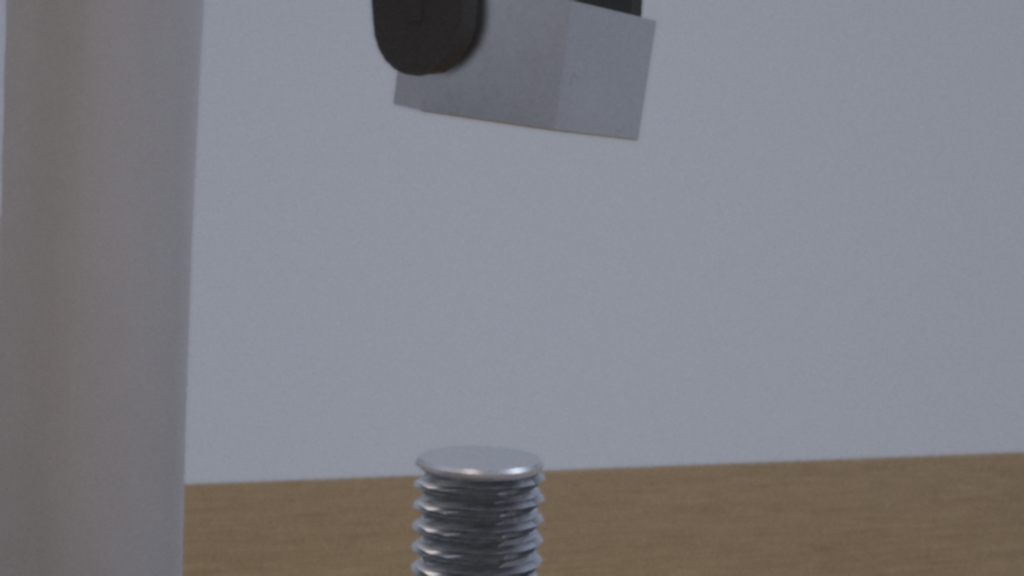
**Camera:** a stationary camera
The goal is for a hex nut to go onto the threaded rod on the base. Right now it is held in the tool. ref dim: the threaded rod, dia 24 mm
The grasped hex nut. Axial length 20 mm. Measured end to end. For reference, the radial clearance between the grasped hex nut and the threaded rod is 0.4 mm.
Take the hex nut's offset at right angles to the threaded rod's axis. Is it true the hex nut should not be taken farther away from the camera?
No

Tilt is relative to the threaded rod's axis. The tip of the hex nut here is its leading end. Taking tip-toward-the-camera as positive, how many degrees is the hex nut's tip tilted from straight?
-5 degrees

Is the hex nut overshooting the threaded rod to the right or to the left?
right

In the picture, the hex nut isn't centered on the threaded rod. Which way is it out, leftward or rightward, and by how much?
Rightward, 3.8 mm

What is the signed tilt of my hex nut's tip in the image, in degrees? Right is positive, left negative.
-6°

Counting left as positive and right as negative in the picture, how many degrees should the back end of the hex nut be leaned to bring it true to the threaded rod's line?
6°
